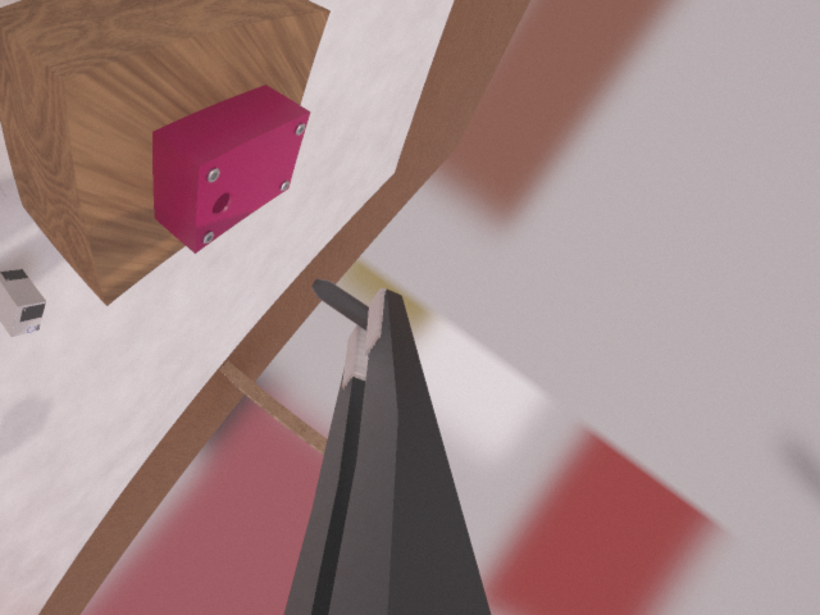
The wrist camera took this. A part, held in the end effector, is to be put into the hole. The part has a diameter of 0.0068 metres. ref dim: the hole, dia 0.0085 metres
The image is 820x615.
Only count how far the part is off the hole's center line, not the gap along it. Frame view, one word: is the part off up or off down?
down
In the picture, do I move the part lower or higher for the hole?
Move it higher in the picture.
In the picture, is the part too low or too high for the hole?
It's too low in the picture.
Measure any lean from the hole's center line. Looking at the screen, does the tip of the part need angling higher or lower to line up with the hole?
Higher
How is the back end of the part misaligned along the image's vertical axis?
Tilted up
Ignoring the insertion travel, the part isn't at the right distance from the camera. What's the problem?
It's too far from the camera.
